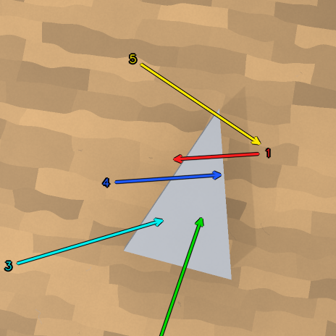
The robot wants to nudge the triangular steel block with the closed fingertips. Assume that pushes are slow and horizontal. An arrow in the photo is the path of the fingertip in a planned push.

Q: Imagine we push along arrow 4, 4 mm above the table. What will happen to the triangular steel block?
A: It slides, and turns clockwise by about 40° (seen from above).
